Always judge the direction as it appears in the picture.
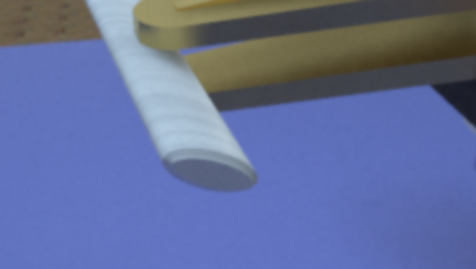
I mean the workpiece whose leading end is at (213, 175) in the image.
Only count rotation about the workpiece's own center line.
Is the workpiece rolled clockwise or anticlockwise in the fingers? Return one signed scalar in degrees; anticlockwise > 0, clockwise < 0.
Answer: -30
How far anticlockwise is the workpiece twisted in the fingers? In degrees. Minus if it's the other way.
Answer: -30
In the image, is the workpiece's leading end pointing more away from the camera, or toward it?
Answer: Toward
